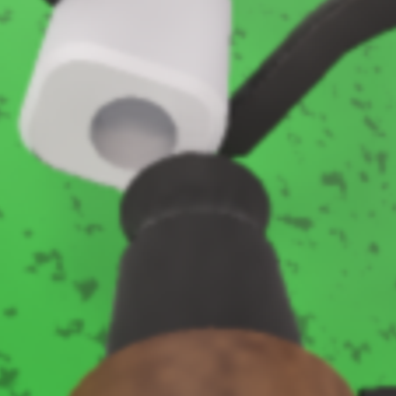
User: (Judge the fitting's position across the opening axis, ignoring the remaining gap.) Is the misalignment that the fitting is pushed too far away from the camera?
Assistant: Yes
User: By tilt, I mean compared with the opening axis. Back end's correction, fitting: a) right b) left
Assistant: b
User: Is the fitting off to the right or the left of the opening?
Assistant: It's off to the right.
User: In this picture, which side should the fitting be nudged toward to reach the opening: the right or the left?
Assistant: It should be nudged toward the left.
